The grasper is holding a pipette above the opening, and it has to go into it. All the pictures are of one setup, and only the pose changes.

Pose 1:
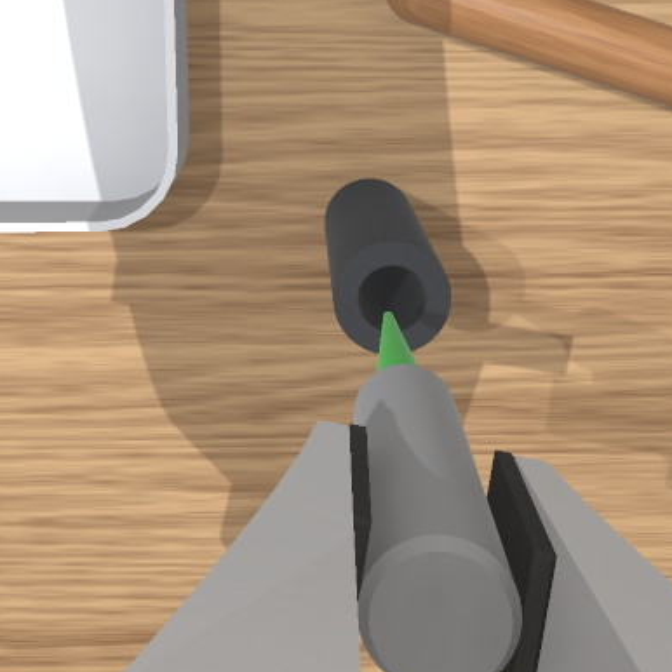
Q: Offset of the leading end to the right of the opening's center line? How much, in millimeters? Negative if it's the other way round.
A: -1.8

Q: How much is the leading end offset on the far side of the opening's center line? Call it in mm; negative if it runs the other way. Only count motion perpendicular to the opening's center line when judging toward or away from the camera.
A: -1.6
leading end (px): (388, 315)
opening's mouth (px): (392, 298)
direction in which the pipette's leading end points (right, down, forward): [0.06, -0.03, 1.00]
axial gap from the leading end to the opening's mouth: 12.8 mm

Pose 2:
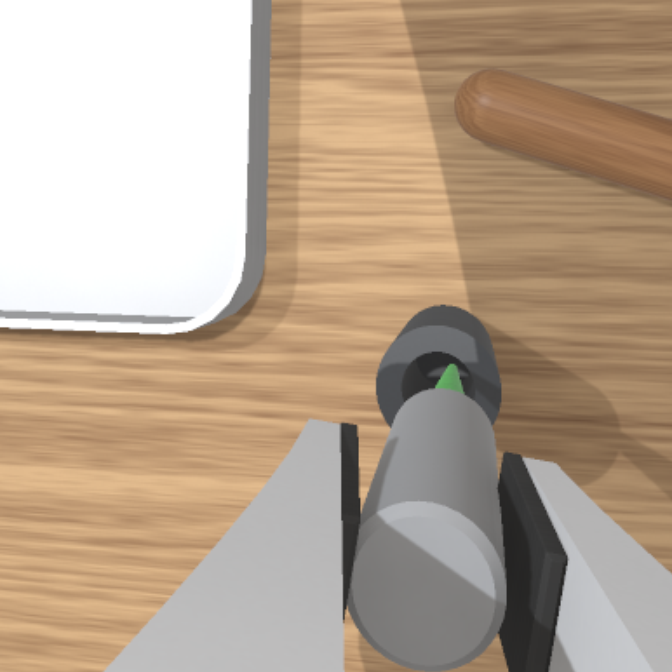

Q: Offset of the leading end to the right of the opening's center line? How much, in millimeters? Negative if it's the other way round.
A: +3.1

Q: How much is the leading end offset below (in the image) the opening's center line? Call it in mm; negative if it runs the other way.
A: -4.9
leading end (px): (452, 368)
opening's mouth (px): (437, 389)
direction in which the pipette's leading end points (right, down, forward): [0.20, 0.09, 0.98]

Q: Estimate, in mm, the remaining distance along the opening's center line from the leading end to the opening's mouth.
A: Can't tell exactly when looking along the axis: probably 0 to 13 mm. A side view would help.

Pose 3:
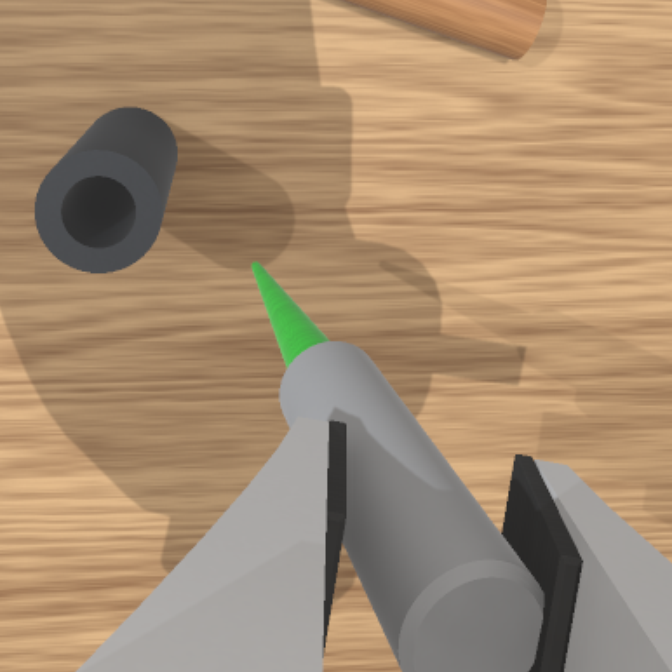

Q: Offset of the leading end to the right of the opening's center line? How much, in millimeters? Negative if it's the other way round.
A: +32.9

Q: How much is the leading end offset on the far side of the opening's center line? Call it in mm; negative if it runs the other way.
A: +3.9
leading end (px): (255, 265)
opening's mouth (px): (98, 212)
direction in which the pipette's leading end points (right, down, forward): [-0.23, -0.15, 0.96]
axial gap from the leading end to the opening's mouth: 6.2 mm

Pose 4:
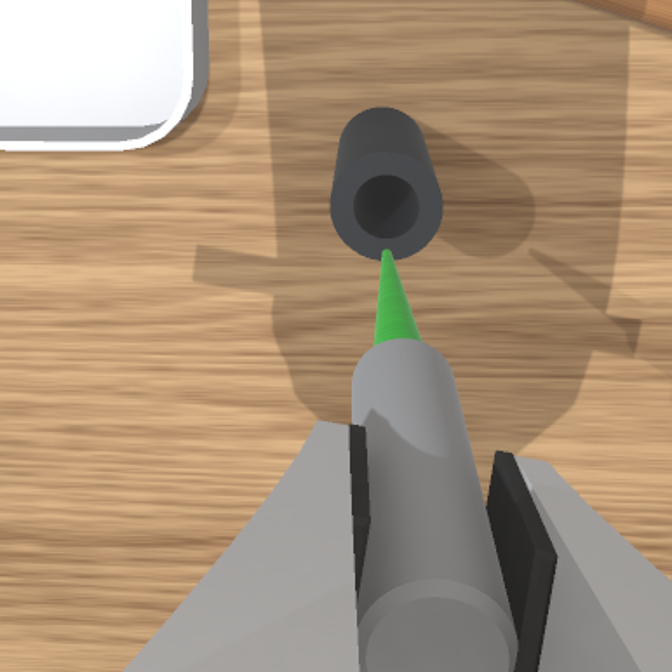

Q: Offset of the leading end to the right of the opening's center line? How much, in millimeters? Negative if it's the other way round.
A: -0.6

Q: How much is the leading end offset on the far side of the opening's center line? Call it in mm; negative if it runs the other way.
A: +2.9
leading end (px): (386, 253)
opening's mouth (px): (386, 206)
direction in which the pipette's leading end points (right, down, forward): [0.06, -0.19, 0.98]
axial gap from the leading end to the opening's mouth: 24.5 mm

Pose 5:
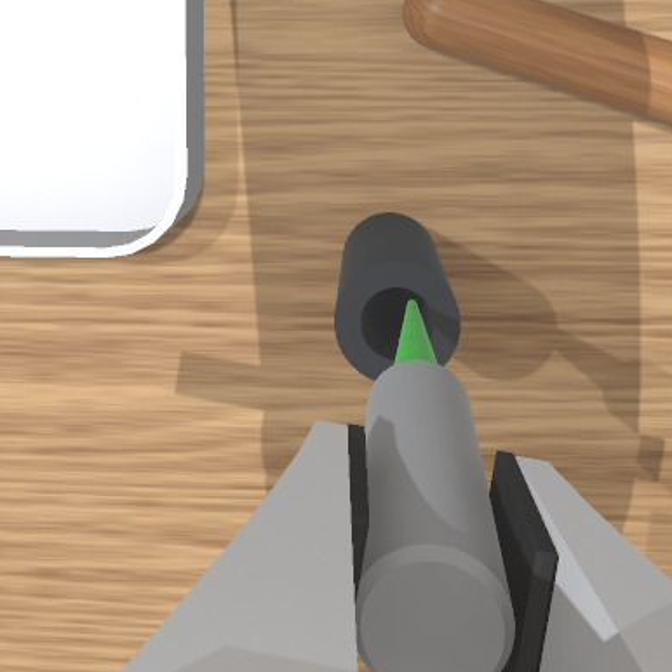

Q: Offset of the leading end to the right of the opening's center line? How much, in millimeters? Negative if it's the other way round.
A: +3.6

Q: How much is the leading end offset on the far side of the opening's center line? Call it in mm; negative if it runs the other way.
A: -4.0
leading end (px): (412, 304)
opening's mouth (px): (397, 323)
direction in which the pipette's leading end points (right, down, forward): [0.12, -0.06, 0.99]
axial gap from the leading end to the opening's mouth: 1.3 mm

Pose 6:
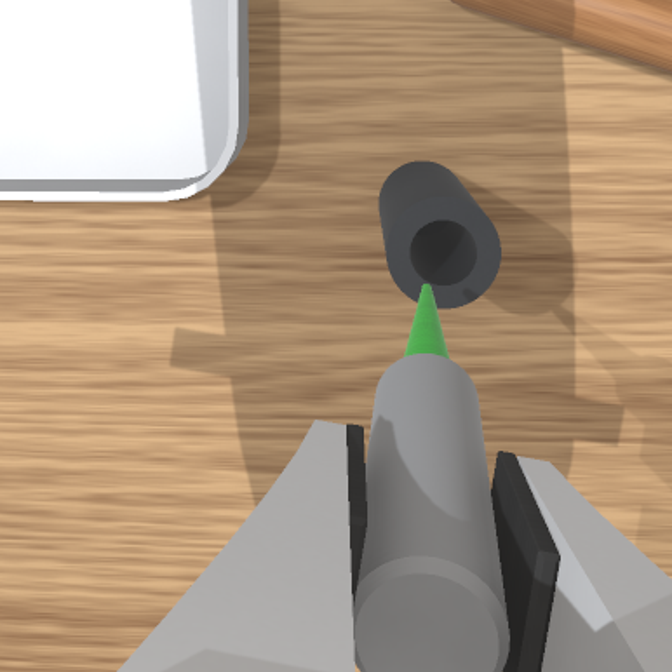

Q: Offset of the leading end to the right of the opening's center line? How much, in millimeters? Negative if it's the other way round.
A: -5.4

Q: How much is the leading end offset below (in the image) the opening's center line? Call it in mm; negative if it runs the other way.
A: +2.3
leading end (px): (426, 287)
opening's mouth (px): (443, 252)
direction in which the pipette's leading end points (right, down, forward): [0.15, -0.10, 0.98]

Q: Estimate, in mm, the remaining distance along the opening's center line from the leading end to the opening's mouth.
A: Can't tell exactly when looking along the axis: probably 7 to 29 mm. A side view would help.

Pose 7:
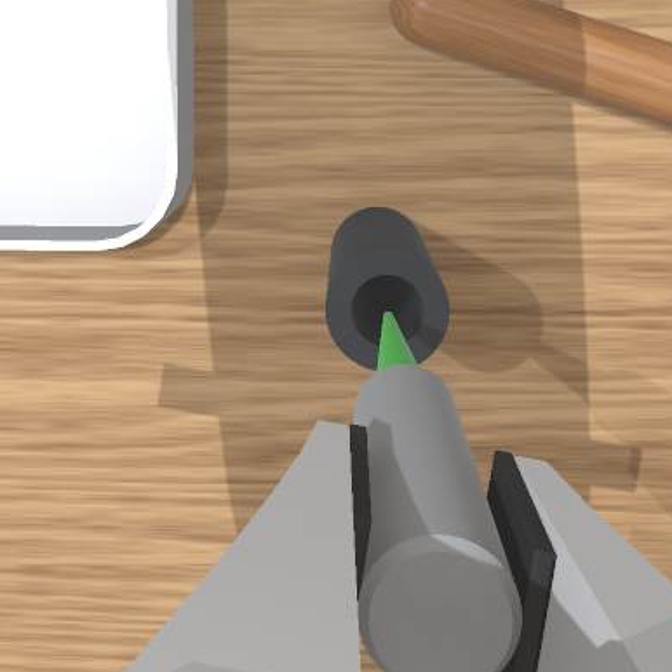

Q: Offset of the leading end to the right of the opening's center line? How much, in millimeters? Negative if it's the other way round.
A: 0.0

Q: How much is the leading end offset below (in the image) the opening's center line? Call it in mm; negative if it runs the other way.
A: 0.0
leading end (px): (388, 315)
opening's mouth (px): (387, 310)
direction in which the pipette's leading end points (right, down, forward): [0.06, -0.03, 1.00]

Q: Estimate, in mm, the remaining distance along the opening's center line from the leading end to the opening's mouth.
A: Can't tell exactly when looking along the axis: probably 0 to 11 mm. A side view would help.

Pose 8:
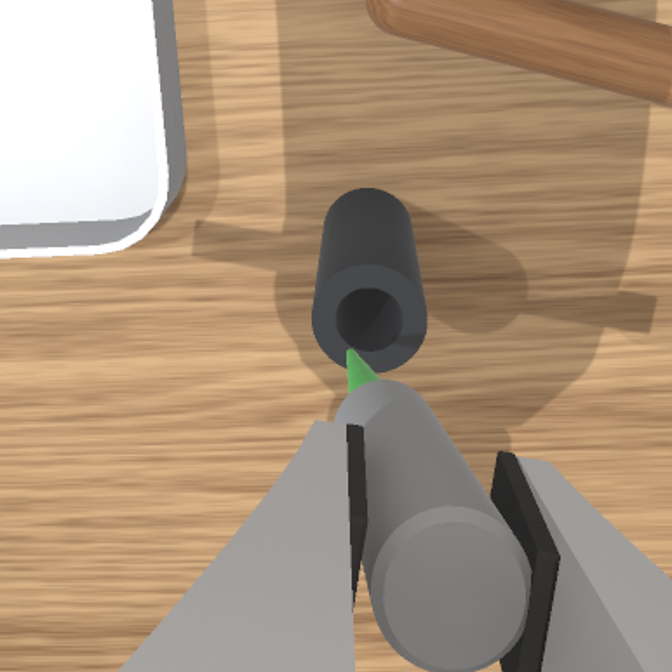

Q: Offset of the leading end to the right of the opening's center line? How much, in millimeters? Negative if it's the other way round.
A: -3.9

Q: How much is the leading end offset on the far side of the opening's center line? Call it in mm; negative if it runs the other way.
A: -0.1
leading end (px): (350, 353)
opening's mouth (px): (369, 319)
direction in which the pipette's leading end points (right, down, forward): [-0.02, 0.07, 1.00]
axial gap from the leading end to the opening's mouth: 17.2 mm
